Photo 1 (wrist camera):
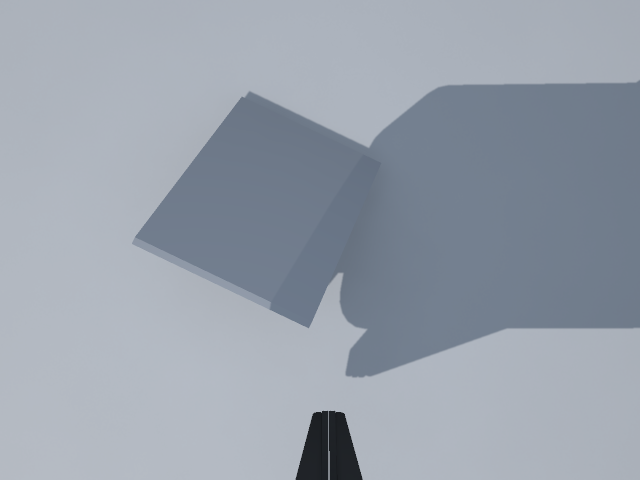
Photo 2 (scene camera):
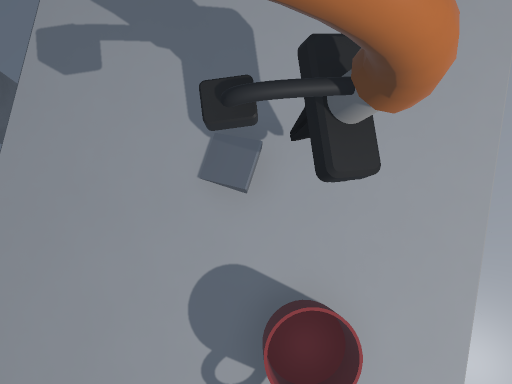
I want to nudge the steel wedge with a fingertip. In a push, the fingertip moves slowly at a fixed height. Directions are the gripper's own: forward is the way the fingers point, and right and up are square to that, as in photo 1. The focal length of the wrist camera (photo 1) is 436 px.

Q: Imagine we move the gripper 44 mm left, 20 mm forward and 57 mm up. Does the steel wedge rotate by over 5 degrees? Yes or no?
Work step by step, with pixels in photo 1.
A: The push goes from [328, 419] to [187, 232].
In photo 1, it goes mostly up.
The center of mass is at [264, 221].
The push's line passes left of the center of mass.
Pushing up, left of the center of mass, turns it clockwise.
Answer: Yes
